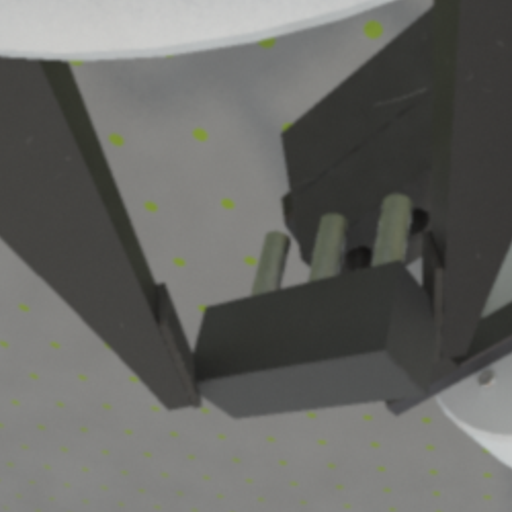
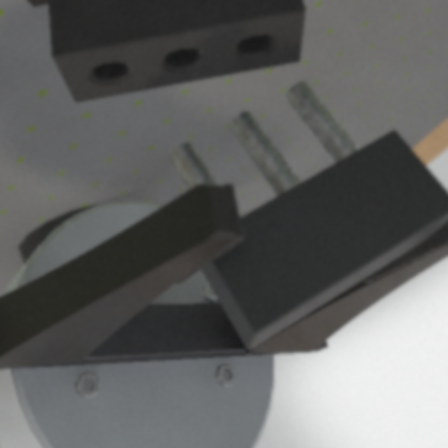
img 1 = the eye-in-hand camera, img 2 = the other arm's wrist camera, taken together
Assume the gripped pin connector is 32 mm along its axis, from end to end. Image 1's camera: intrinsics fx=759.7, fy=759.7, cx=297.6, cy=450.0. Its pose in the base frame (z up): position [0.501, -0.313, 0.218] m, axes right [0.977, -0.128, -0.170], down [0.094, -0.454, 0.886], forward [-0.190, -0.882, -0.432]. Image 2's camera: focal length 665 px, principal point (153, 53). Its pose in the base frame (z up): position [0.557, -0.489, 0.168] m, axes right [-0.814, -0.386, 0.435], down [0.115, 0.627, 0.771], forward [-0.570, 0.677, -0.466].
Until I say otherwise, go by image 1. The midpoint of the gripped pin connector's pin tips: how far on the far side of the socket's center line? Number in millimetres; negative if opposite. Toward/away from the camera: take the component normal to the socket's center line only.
-9.9
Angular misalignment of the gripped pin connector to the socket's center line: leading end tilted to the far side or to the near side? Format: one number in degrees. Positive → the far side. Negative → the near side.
-8
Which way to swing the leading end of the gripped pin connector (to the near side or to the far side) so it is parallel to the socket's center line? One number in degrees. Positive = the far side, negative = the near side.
8
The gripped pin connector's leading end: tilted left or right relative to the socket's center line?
right
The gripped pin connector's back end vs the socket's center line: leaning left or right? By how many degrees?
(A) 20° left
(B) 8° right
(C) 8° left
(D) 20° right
A
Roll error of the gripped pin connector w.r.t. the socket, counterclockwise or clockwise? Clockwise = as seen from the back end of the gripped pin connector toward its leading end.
clockwise
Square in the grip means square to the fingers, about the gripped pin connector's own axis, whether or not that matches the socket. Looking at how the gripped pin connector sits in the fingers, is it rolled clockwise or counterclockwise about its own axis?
counterclockwise
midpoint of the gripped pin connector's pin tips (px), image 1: (334, 223)
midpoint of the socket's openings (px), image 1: (413, 224)
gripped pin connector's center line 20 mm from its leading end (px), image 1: (313, 324)
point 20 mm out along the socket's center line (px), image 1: (437, 303)
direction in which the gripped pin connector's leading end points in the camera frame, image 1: [0.19, -0.91, 0.36]
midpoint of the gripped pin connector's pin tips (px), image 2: (239, 119)
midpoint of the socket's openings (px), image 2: (183, 60)
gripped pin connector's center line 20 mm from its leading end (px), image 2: (307, 214)
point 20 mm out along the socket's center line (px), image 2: (204, 175)
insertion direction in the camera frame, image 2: [-0.13, -0.84, 0.53]
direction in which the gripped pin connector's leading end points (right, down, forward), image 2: [-0.48, -0.72, 0.50]
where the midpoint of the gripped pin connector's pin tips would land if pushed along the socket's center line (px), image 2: (233, 92)
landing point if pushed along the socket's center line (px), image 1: (330, 202)
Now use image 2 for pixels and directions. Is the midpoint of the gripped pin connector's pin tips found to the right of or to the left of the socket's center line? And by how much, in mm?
7.4 mm right
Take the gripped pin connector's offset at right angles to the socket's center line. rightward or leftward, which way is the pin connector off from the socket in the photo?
rightward
